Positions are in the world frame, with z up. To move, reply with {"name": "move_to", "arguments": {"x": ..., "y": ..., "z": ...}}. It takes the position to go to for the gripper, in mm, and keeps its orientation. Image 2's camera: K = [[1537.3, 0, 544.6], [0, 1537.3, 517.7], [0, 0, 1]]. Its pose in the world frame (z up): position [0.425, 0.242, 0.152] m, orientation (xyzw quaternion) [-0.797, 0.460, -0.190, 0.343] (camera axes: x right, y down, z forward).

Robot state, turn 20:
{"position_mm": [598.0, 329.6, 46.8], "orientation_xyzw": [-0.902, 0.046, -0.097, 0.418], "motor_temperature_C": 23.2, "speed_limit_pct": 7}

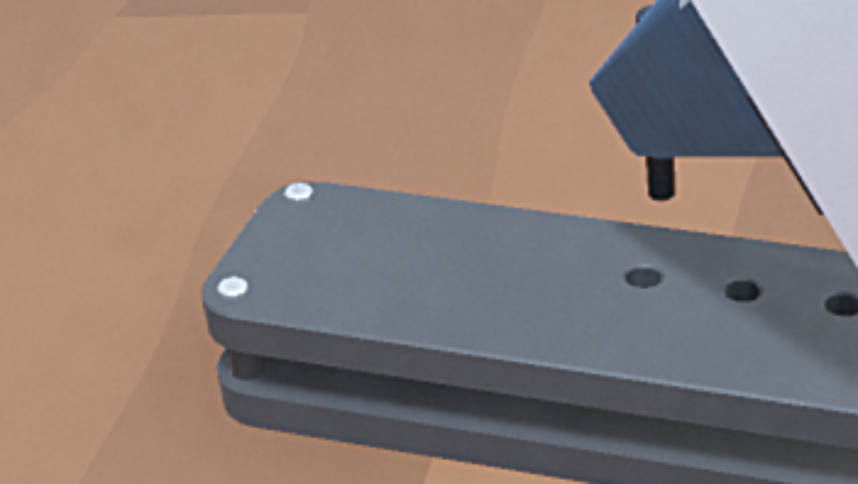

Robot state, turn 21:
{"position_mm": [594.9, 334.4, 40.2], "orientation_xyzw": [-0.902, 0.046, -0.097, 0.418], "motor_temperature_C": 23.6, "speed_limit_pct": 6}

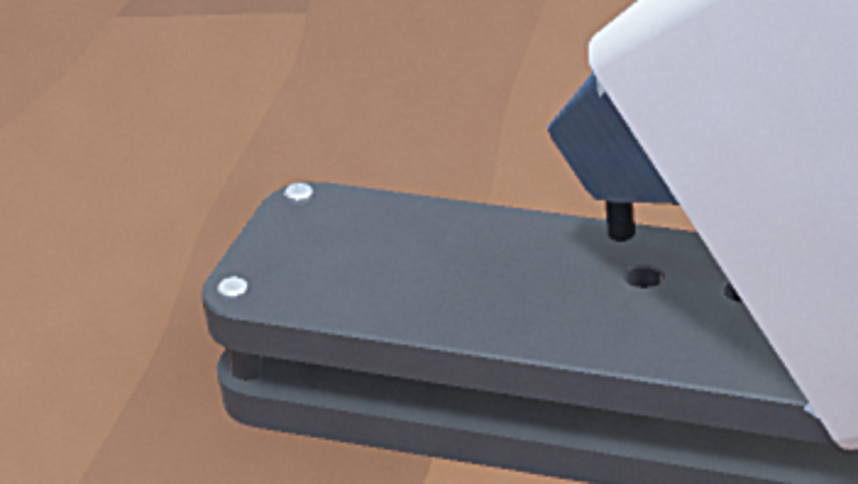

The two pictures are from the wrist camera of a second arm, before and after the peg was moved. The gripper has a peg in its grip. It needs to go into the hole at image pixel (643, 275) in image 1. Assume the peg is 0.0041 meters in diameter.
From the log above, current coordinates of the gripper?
[594.9, 334.4, 40.2]
